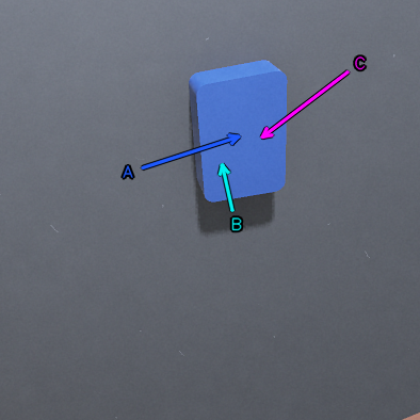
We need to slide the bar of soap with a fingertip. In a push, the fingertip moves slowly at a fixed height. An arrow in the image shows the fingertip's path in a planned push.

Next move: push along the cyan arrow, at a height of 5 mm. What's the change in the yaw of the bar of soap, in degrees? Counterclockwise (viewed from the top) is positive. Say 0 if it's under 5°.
-11
